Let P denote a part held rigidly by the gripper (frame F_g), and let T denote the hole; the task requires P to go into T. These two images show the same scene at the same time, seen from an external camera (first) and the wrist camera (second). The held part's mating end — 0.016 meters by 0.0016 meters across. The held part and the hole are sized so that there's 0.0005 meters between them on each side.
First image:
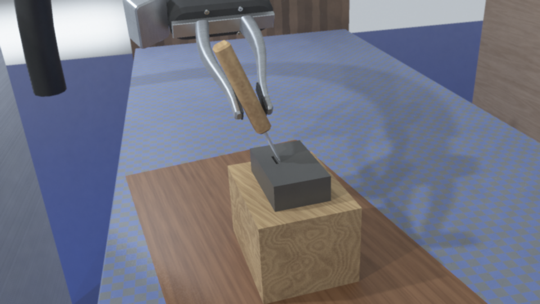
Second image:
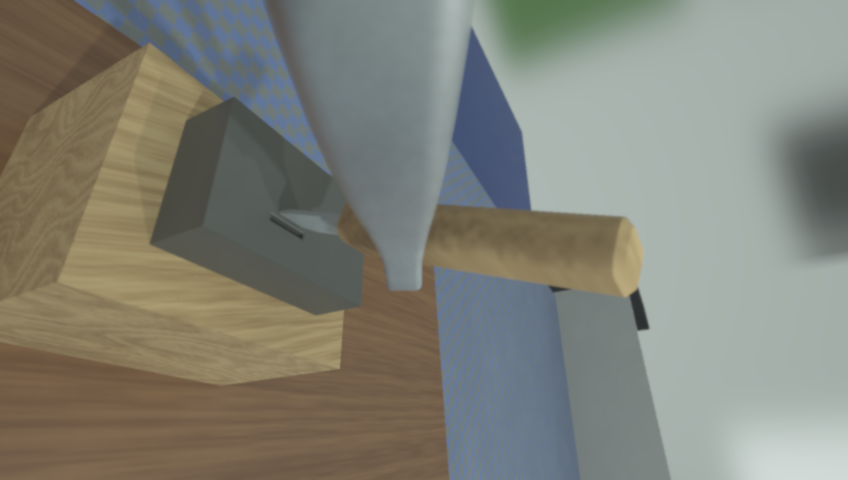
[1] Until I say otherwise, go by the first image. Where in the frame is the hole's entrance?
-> (275, 159)

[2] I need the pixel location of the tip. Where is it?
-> (278, 158)

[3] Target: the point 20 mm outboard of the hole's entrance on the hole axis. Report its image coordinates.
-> (274, 140)

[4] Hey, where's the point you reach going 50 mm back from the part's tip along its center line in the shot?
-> (255, 114)

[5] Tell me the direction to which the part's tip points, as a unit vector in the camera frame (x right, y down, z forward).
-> [0.41, 0.79, 0.45]

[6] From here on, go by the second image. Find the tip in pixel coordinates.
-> (291, 219)

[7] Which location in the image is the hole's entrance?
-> (288, 226)

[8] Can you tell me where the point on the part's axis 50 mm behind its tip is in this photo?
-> (394, 231)

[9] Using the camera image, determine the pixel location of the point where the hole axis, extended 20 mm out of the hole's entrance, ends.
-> (331, 213)

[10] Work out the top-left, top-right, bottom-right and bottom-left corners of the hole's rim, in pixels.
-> (271, 213), (304, 233), (303, 239), (270, 219)

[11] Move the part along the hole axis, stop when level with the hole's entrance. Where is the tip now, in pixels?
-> (290, 219)

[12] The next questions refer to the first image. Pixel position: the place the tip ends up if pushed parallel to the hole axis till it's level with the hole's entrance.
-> (278, 159)

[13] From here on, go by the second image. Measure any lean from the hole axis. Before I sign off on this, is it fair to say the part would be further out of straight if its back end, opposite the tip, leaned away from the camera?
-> No

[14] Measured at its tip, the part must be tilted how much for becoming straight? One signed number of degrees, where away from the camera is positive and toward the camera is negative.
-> -15.6°

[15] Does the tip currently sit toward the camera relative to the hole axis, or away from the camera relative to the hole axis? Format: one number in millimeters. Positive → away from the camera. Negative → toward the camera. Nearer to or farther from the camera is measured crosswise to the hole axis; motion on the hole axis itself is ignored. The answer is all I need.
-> 2.3

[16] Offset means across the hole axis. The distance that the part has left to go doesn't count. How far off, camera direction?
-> 2.3 mm too far from the camera.

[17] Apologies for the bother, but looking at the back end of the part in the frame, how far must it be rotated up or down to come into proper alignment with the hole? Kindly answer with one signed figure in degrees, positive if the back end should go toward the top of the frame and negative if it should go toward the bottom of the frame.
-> +15.5°

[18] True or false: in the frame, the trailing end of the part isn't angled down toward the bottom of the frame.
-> False

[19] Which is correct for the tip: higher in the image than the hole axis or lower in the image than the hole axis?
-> higher

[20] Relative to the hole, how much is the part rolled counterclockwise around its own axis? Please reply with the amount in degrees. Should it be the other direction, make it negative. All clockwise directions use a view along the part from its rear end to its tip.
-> 0.0

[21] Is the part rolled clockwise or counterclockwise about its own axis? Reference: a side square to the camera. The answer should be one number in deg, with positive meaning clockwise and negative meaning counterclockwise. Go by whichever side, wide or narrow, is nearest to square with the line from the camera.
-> 20.6
